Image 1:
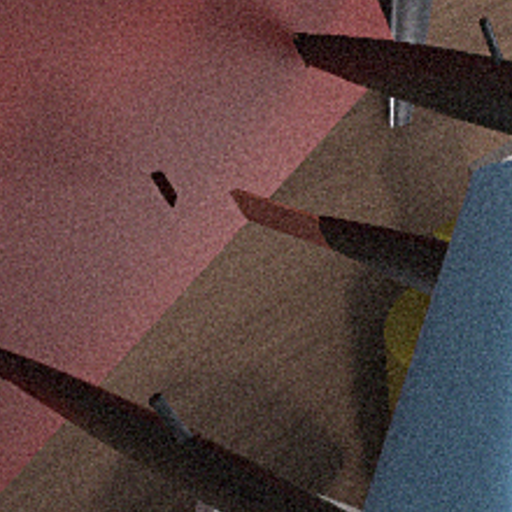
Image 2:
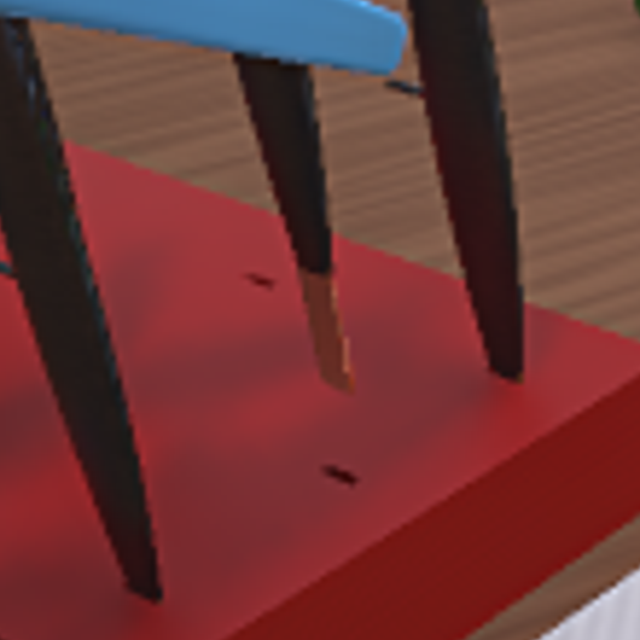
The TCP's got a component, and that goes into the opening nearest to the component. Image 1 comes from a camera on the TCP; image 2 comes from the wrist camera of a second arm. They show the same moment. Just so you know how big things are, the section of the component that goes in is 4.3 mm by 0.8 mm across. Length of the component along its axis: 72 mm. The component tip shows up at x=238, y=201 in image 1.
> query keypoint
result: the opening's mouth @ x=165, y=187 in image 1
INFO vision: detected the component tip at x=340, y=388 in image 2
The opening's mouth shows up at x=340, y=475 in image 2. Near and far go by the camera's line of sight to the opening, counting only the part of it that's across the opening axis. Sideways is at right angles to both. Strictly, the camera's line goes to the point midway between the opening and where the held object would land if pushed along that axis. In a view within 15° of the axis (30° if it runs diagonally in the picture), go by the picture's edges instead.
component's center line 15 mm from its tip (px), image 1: x=355, y=242
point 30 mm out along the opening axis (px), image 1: x=399, y=270
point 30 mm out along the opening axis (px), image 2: x=273, y=169
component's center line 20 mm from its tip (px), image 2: x=296, y=180
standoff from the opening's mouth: 8.5 mm
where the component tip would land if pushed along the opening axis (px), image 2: x=358, y=469
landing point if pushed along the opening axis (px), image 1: x=179, y=180
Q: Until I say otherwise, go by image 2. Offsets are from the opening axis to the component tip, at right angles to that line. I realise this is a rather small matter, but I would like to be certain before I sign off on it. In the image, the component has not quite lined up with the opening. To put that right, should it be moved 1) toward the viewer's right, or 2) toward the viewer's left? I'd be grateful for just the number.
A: 2
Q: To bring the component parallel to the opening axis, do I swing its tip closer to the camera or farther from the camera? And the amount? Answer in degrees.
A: 0.0 degrees
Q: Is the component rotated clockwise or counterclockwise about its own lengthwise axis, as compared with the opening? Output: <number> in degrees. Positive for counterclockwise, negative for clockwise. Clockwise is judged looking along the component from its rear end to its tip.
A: -0.2
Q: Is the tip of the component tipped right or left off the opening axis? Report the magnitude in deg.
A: 0.0 degrees
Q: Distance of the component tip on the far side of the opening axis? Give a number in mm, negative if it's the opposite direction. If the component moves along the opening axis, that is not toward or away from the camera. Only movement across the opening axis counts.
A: 0.3
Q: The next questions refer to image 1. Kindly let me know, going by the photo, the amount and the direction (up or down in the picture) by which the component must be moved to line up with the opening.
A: Down, 1.0 mm
